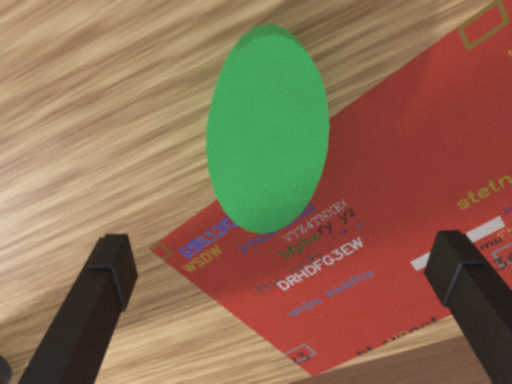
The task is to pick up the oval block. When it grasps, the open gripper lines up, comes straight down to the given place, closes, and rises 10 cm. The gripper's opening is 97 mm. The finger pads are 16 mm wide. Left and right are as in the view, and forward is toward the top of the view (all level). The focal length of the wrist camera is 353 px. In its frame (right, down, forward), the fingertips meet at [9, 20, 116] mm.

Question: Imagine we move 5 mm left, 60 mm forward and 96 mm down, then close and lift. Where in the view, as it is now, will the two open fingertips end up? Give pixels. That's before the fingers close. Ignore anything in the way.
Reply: [155, 17] and [362, 17]

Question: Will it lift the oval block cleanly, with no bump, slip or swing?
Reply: No
